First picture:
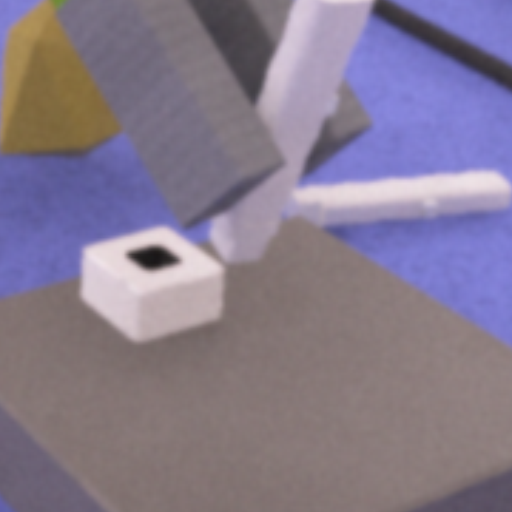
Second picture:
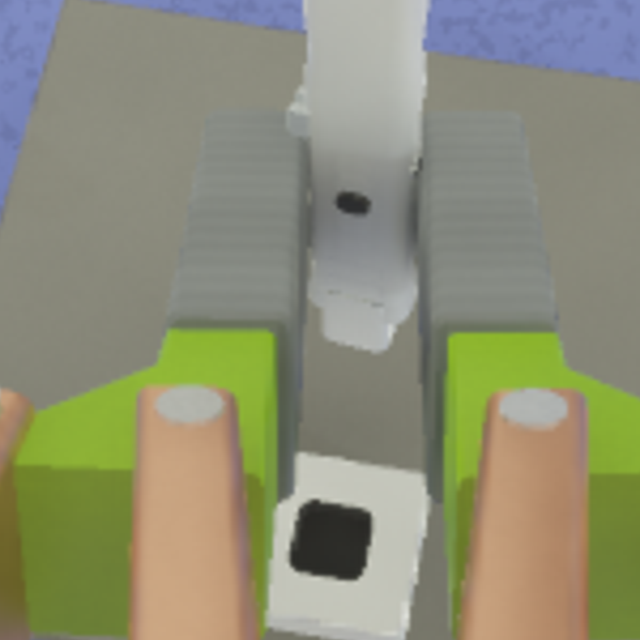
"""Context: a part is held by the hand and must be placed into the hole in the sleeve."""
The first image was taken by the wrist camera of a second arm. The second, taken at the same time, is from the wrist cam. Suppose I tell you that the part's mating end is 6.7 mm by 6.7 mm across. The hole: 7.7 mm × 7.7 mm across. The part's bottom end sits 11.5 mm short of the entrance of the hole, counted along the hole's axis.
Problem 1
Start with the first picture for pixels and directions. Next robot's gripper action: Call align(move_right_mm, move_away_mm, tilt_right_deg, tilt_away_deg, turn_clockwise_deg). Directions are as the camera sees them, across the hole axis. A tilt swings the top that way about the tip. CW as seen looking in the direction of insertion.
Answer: align(-12.8, 15.7, -13, 14, -7)
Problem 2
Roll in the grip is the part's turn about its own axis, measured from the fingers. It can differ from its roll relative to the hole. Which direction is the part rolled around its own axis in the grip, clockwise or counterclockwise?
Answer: Clockwise
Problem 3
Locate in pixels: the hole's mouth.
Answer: (153, 257)
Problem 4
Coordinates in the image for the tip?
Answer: (235, 247)
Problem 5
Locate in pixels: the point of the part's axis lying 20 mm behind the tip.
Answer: (274, 150)
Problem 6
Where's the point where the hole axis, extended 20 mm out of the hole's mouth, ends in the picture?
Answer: (160, 148)
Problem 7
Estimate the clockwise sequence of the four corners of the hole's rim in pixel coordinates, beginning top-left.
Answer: (121, 253), (158, 242), (185, 262), (147, 273)
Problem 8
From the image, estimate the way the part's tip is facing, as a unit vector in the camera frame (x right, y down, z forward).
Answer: [-0.22, 0.77, 0.60]
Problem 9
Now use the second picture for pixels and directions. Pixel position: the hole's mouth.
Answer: (331, 540)
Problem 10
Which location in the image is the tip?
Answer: (362, 321)
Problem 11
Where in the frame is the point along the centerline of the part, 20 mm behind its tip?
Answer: (364, 192)
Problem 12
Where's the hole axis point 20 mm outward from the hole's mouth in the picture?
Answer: (322, 496)
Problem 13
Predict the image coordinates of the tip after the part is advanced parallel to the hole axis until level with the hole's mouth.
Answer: (365, 356)
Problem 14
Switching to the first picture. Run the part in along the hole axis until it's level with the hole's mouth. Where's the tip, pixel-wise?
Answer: (229, 312)
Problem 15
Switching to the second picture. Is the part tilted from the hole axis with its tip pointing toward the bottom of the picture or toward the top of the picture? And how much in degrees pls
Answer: 18° down
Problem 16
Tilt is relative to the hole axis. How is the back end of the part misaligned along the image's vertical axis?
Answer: Tilted up
